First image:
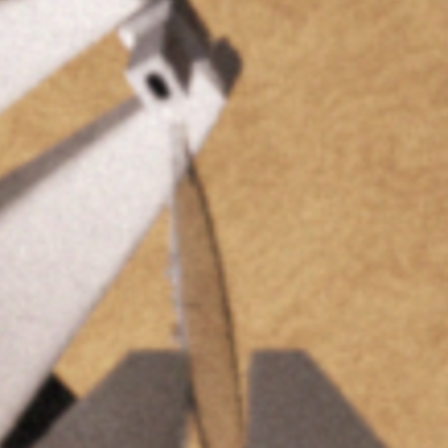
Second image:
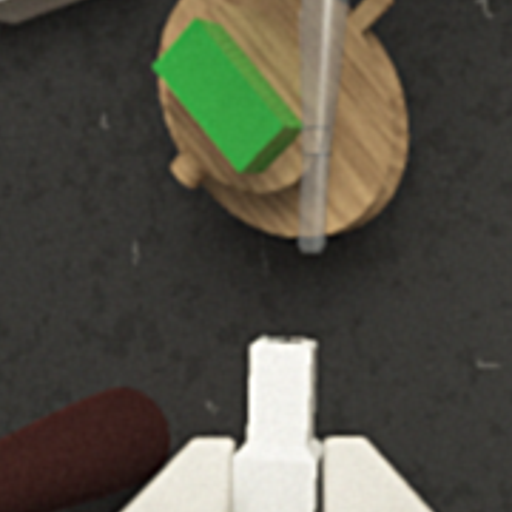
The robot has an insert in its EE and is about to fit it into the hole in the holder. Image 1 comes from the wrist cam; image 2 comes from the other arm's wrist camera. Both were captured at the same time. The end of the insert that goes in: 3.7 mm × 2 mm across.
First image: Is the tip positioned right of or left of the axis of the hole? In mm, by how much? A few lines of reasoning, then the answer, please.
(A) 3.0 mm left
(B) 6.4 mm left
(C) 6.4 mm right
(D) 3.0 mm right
Tip at (177, 131), hole at (158, 86)
Gap along the axis ≈ 10.5 mm
Pushed straight in, it lands at (181, 95)
Its miss has a component of 24.3 px right
Scale that way ≈ 8.12 px/mm
Offset = 24.3 / 8.12 = 3.0 mm
So: D

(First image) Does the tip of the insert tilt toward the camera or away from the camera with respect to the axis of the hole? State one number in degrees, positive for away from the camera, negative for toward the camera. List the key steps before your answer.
If it were straight, the insert would be seen about 25° from end-on
It's seen about 21° from end-on
Its rear end leans 25 - 21 = 4° toward the camera, so its tip points away from the camera
So: +4

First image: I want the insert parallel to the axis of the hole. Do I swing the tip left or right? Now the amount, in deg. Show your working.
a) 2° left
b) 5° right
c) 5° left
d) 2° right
Tip at (177, 131)
50 mm back along its center line: (205, 324)
If it were straight, that would be at (150, 359)
The difference has a component of 49.4 px right
At about 10.8 px/mm, that's 49.4 / 10.8 = 4.6 mm
Its rear end leans asin(4.6 / 50) = 5° that way, so its tip points left
So: b
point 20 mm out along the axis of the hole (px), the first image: (147, 157)
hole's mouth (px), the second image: (284, 342)
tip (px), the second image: (311, 251)
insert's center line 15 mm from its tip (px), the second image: (318, 119)
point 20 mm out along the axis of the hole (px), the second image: (291, 167)
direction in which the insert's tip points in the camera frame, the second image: [-0.06, 0.99, 0.16]
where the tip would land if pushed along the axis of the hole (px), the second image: (307, 341)

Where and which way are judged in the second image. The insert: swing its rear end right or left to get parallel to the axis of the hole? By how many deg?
1° left
